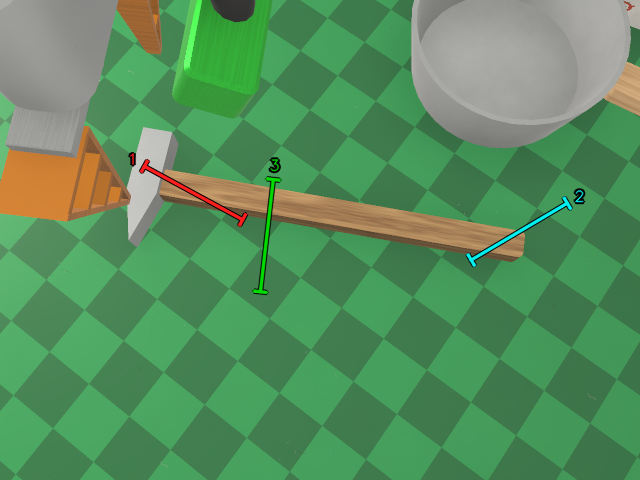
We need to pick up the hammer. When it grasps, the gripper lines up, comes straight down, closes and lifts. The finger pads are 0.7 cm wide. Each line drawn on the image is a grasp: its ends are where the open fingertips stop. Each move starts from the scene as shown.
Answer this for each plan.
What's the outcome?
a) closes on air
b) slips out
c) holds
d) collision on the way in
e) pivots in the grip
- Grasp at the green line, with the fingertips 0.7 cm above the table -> e
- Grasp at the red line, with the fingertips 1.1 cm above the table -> d
